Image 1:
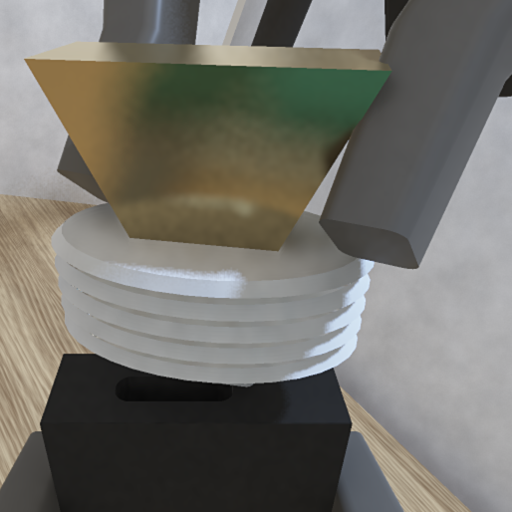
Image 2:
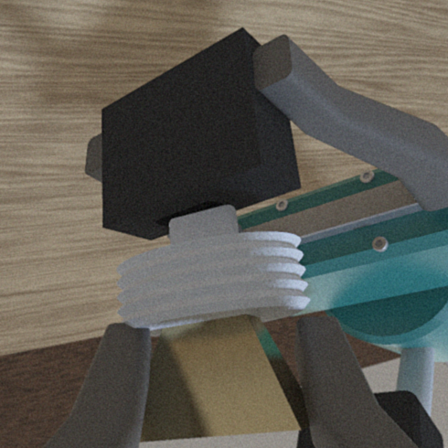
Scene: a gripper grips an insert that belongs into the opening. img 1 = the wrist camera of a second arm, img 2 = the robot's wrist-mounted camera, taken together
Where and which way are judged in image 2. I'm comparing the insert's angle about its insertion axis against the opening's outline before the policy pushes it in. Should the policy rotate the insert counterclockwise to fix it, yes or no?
Yes.

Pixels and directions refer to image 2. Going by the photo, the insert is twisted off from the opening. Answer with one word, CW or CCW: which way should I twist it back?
CCW

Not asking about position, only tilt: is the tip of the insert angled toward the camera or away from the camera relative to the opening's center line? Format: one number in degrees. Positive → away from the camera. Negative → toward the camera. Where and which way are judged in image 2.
0

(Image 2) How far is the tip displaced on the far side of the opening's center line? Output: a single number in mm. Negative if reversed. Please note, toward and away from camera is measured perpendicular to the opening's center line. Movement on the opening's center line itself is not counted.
-3.9

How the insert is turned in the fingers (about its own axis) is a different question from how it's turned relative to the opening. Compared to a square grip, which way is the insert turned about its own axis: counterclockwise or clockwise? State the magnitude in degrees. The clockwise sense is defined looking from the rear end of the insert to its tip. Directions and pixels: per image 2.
25 degrees counterclockwise

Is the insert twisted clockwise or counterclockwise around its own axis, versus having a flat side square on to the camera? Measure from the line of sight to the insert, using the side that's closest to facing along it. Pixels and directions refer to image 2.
Counterclockwise

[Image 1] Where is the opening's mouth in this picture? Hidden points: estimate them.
x=174, y=388

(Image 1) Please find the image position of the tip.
x=205, y=374

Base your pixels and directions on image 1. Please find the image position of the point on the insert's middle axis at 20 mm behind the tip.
x=207, y=256

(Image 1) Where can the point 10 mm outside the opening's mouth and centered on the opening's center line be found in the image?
x=172, y=335

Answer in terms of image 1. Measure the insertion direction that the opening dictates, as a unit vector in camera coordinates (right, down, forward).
[0.00, 0.82, 0.57]

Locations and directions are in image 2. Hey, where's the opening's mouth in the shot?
x=188, y=214

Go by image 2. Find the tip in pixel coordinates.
x=201, y=214

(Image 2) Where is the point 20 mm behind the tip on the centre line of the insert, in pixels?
x=209, y=305

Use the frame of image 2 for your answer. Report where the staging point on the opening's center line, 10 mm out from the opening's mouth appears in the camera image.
x=191, y=256

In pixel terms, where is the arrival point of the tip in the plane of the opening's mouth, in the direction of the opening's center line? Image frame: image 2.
x=201, y=206

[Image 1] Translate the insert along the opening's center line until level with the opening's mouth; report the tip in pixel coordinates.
x=205, y=383
